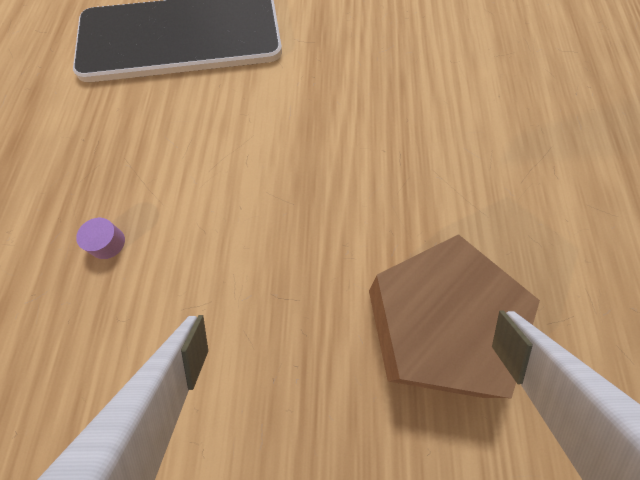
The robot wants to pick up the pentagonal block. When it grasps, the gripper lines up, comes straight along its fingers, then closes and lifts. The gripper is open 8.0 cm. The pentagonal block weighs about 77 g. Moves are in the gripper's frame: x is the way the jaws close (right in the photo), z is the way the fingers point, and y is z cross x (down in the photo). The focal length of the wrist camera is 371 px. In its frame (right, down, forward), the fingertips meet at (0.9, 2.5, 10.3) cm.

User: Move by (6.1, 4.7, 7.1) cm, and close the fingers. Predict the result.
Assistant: It's held firmly, and lifts cleanly.

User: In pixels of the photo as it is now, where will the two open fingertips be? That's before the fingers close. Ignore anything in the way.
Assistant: (377, 322) and (535, 320)

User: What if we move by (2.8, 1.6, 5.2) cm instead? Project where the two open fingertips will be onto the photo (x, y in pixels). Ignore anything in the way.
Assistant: (309, 288) and (498, 285)

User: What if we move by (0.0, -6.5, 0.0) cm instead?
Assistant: (169, 75) and (548, 73)
